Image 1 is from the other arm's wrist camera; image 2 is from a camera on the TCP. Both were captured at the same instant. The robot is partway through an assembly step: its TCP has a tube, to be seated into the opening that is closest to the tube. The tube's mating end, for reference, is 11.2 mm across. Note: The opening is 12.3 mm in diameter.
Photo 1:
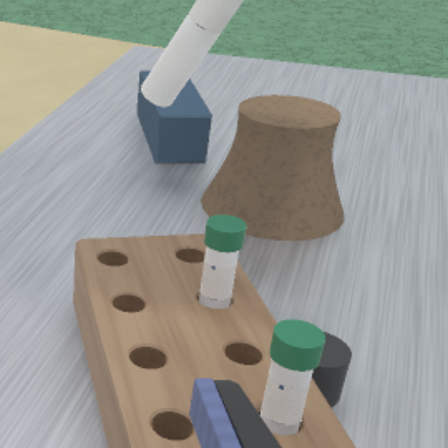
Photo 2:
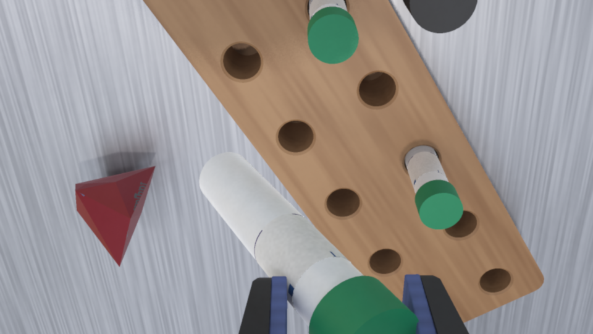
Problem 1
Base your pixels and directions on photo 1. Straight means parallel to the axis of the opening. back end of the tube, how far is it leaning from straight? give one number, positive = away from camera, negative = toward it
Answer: -8°
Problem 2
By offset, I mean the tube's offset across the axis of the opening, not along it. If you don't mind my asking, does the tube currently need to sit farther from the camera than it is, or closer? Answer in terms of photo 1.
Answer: closer
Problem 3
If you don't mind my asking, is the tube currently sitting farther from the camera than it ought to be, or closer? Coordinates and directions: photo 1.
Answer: farther
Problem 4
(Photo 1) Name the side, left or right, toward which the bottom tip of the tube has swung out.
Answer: left
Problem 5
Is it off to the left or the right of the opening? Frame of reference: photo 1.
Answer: right
